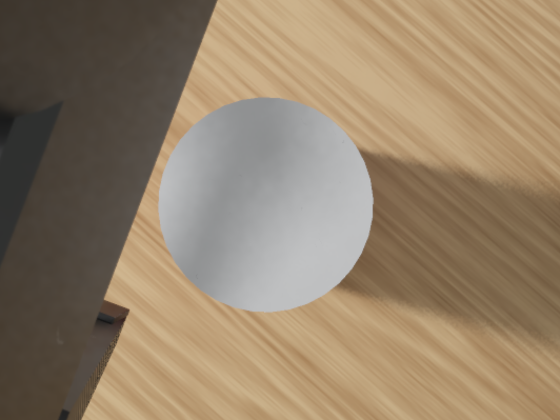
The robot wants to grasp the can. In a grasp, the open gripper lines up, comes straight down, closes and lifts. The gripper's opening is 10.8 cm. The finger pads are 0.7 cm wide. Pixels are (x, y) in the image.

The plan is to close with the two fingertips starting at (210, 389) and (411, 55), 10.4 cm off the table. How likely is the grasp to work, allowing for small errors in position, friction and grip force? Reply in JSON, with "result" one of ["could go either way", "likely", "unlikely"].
{"result": "likely"}
